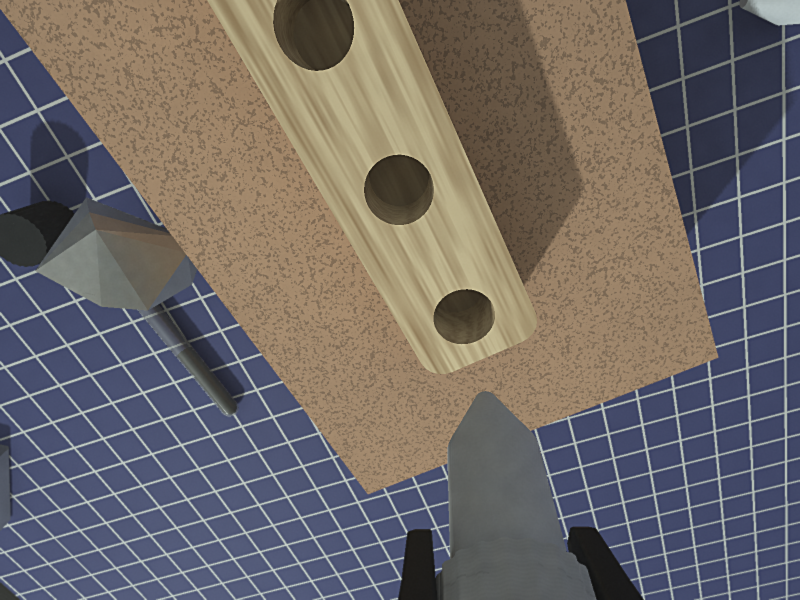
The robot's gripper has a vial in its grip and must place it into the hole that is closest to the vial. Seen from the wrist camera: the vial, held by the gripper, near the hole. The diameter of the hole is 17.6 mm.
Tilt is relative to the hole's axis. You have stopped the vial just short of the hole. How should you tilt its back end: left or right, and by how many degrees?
Right, 5°

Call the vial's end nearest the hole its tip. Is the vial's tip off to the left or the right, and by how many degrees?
The right, 5°

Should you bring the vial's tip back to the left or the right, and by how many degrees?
The left, 5°

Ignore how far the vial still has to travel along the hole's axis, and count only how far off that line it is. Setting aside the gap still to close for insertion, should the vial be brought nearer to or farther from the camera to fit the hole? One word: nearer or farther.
nearer

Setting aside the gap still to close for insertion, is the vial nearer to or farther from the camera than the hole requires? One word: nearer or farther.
farther

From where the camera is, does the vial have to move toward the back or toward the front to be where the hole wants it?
front
